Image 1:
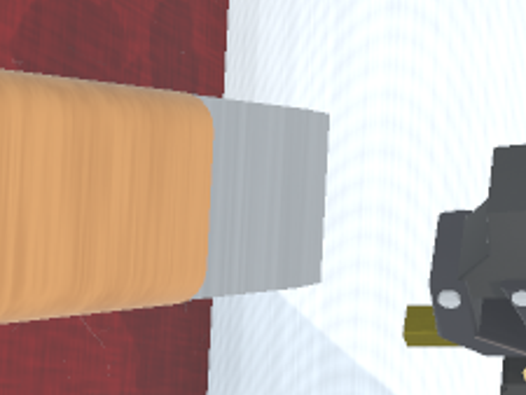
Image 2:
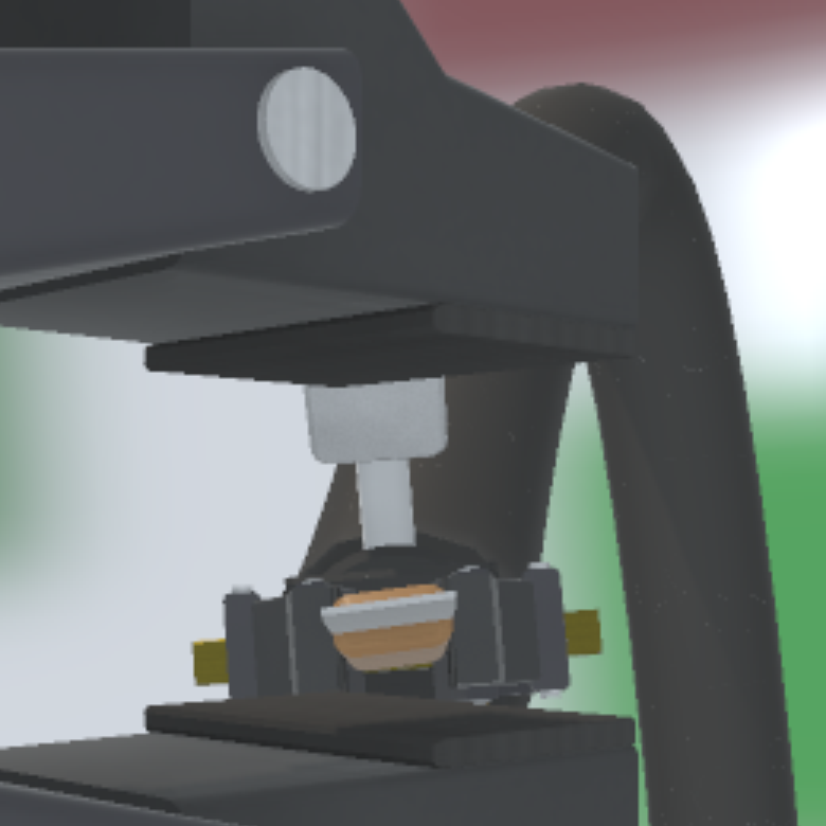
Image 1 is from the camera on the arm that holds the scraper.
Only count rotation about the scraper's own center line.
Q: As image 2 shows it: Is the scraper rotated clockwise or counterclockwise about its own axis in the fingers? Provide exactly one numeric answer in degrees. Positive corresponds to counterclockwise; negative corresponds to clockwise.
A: 3.1
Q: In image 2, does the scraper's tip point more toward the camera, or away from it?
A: Toward
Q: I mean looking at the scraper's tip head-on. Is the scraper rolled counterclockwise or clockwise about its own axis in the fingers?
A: Counterclockwise
